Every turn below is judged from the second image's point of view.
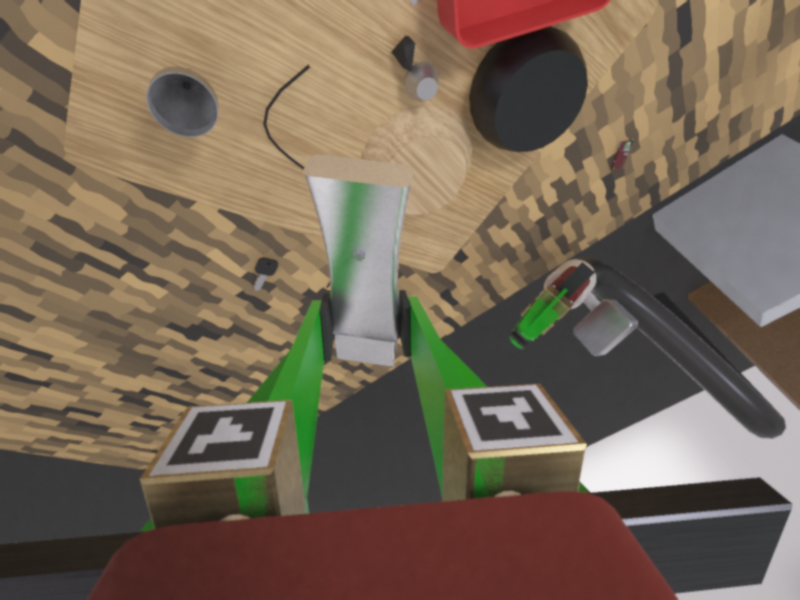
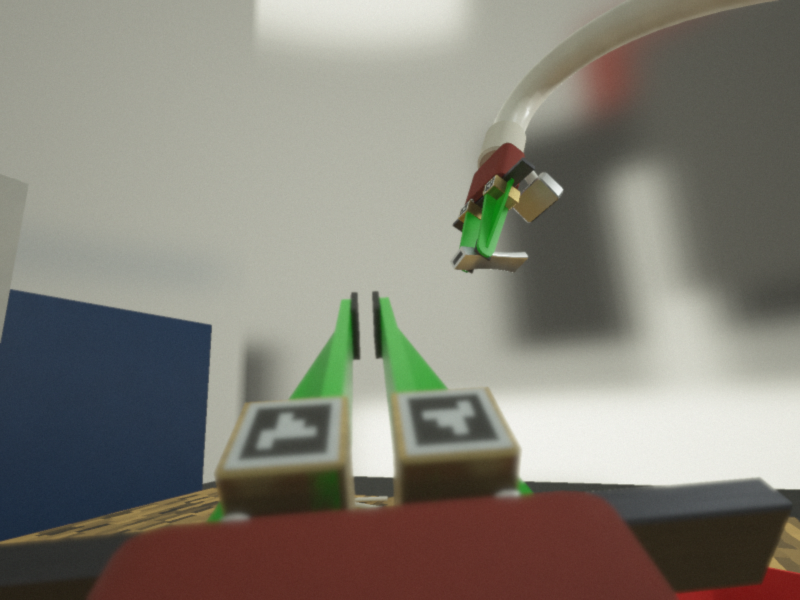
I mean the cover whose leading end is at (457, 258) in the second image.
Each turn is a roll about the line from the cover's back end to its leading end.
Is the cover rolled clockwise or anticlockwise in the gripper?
Anticlockwise
